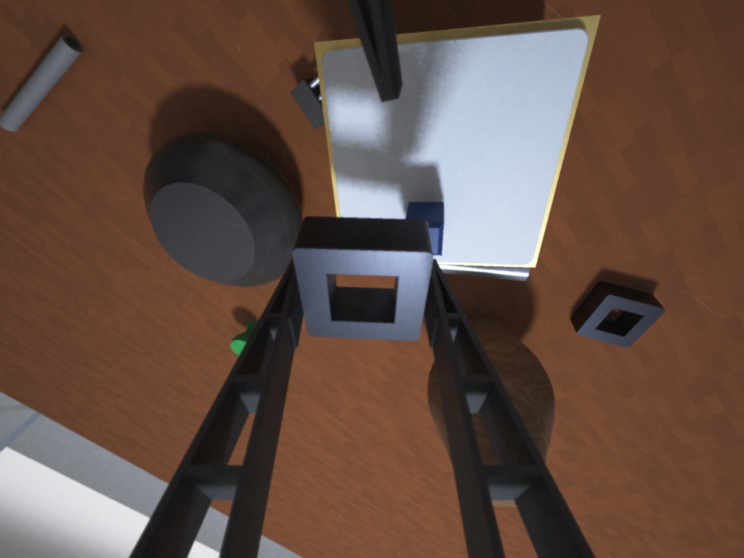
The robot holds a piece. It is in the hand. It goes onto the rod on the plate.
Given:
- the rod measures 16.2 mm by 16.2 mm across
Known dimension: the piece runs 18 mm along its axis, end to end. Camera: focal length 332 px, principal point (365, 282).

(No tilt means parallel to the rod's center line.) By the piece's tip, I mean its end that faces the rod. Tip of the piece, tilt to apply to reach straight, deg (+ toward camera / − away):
-6°
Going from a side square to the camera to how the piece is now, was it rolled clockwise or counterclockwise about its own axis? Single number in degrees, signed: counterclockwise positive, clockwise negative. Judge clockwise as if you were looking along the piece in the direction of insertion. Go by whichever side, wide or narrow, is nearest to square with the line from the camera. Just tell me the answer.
4
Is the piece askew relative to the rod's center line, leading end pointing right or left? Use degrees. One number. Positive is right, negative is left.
-8
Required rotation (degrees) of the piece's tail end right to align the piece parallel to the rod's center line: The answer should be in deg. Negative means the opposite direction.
-8
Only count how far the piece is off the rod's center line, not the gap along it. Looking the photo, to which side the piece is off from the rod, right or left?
Left
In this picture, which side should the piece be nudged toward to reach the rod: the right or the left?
It should be nudged toward the right.
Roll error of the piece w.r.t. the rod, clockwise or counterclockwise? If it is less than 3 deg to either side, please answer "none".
Clockwise
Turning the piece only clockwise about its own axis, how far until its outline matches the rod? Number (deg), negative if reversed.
-5
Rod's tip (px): (423, 240)
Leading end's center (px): (365, 265)
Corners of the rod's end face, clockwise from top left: (409, 227), (438, 228), (437, 253), (409, 252)
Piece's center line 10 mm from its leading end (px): (363, 283)
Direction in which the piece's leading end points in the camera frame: [0.05, -0.68, 0.73]
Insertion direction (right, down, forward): [0.18, -0.57, 0.80]
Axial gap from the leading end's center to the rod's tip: 23.8 mm
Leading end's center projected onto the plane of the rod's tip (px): (375, 236)
